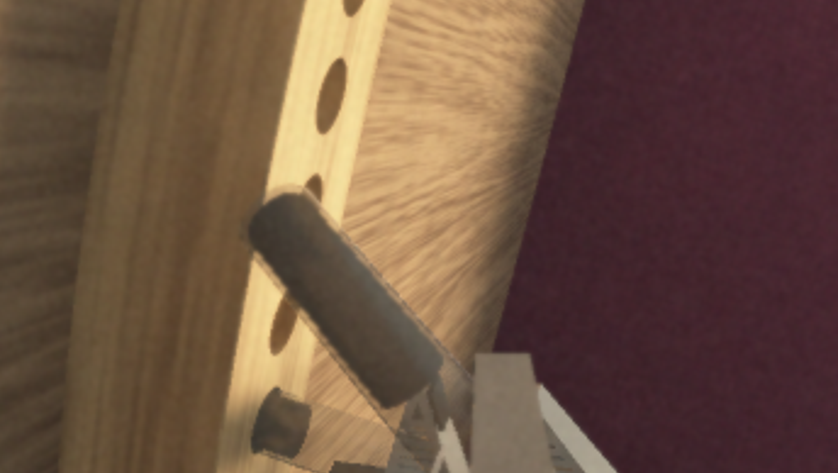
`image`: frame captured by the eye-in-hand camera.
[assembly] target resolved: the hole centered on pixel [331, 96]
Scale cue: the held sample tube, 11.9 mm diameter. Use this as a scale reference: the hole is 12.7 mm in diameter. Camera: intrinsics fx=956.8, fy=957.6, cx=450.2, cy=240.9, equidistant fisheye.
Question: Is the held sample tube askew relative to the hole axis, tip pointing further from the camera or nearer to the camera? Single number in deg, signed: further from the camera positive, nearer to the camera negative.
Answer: 19
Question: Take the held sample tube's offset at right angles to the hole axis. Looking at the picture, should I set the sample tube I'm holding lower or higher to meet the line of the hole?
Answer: higher
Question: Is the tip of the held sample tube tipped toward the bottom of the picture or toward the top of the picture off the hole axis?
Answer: up
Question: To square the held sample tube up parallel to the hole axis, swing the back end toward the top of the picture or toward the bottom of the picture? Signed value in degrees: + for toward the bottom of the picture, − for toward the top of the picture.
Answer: -27
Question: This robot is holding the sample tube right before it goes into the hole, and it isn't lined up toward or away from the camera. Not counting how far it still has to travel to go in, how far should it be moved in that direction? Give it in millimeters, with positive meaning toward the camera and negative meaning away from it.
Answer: -20.3 mm
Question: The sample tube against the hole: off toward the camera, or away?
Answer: toward the camera
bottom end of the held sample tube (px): [272, 213]
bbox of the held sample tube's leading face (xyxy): [240, 184, 304, 242]
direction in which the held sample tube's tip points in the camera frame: [-0.62, -0.67, 0.41]
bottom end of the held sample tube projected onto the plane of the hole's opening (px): [253, 207]
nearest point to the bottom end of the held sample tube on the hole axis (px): [349, 100]
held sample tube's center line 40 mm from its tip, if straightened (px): [552, 295]
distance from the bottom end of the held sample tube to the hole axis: 27.8 mm
